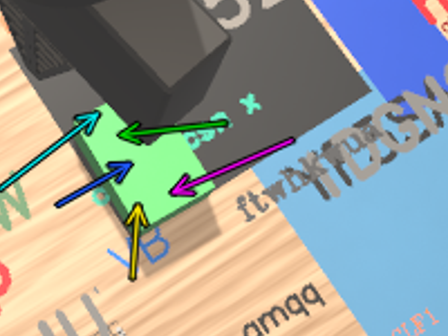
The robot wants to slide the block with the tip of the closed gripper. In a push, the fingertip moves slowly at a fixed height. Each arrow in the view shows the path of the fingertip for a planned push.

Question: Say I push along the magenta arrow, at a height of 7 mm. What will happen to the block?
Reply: It slides, and turns clockwise by about 30° (seen from above).
